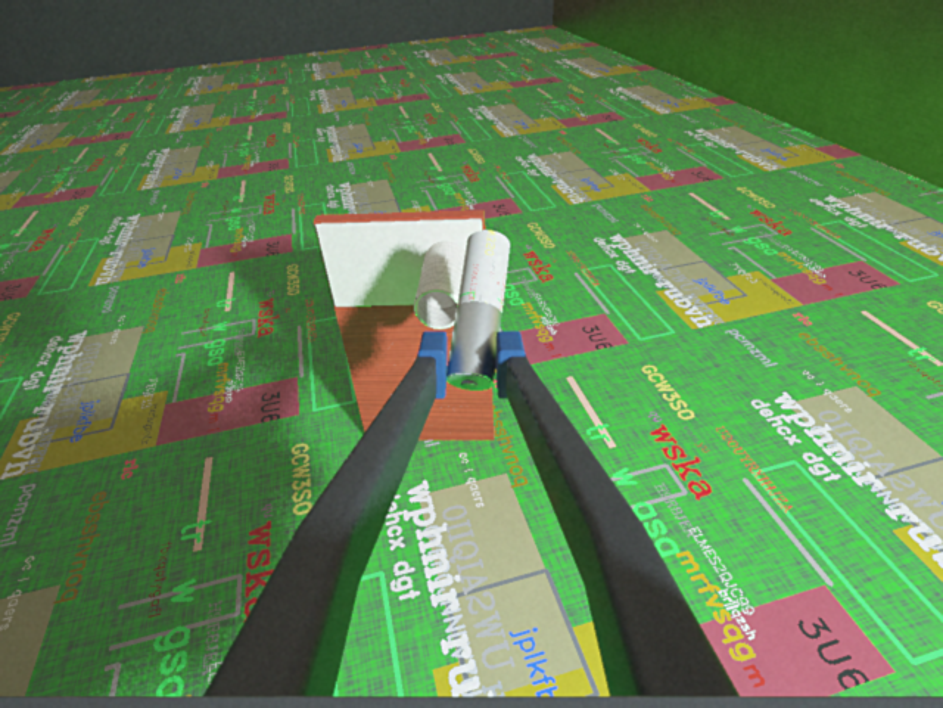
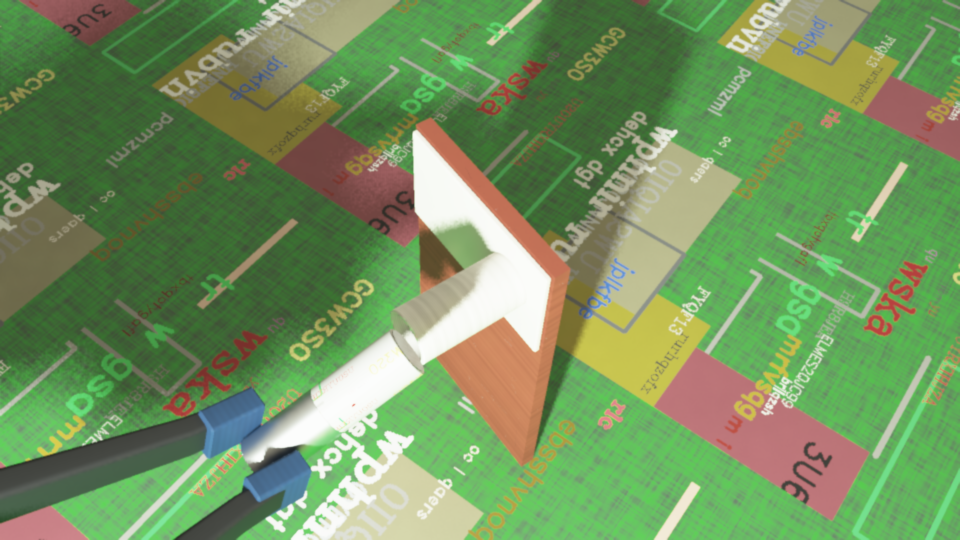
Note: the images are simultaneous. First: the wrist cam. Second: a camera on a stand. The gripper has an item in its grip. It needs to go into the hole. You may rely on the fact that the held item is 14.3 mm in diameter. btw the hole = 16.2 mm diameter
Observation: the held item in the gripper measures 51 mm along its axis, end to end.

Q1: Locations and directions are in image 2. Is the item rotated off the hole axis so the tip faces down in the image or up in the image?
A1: Up
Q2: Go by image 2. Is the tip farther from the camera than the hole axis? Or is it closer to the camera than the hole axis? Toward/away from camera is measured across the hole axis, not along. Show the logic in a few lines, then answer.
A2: Image 2: tip at (408, 350), hole at (406, 337)
Image 1: tip at (488, 242), hole at (437, 309)
Let g be the gap along the axis, d the offset away from image 2's camera, and s the offset downward in image 2
s ≈ 3.2 mm
In image 2 it looks 1.3 mm out along the axis: 0.96 g + 0.26 d = 1.3
In image 1 it looks -24.6 mm out along the axis: 0.57 g + 0.8 d + 0.19 s = -24.6
Solving: g = 12.3 mm, d = -40.2 mm
Answer: Closer
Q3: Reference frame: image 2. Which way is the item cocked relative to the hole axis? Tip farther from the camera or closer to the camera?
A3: Closer
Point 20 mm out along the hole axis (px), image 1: (432, 341)
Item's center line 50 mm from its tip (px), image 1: (469, 382)
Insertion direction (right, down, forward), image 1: [0.05, -0.62, 0.78]
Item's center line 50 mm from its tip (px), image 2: (257, 462)
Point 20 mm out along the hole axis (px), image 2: (349, 371)
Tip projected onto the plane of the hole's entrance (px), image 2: (447, 327)
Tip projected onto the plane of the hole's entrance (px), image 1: (489, 226)
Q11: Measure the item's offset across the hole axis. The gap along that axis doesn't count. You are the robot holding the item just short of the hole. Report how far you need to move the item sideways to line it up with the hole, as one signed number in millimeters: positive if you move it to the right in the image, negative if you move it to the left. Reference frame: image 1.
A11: -15.0 mm
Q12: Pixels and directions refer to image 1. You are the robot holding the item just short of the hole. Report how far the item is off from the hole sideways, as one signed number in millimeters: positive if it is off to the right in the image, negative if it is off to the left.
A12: +15.0 mm
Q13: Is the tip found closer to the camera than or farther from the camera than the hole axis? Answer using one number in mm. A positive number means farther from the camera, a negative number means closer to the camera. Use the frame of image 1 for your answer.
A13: -37.6
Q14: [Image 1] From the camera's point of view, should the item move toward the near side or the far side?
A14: Toward the far side.
